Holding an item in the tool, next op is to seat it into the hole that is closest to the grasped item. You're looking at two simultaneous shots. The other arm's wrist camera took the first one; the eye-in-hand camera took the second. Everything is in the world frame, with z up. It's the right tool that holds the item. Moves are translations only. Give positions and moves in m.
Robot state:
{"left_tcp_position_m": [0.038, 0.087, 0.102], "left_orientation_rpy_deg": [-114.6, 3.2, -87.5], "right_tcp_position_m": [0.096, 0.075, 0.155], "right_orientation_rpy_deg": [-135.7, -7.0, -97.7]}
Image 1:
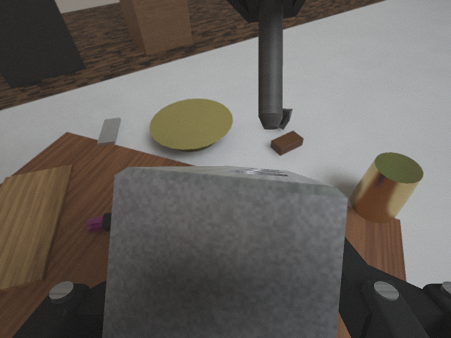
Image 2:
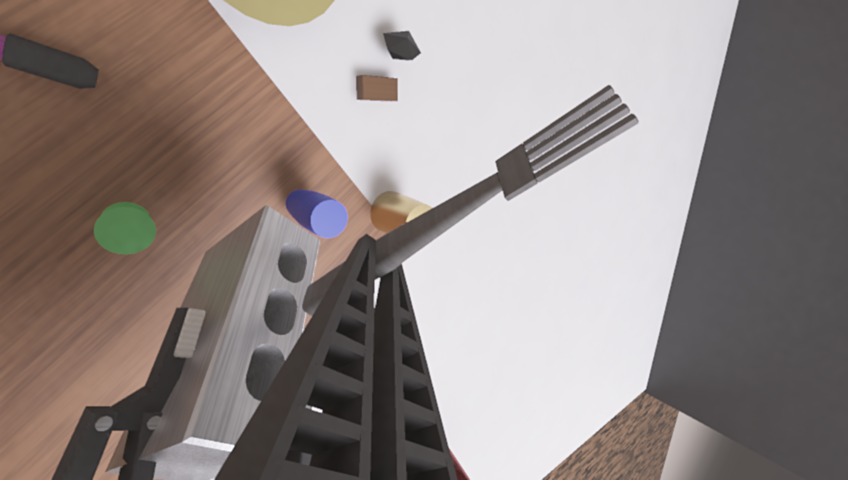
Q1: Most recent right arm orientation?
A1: [-135.7, -7.0, -97.7]
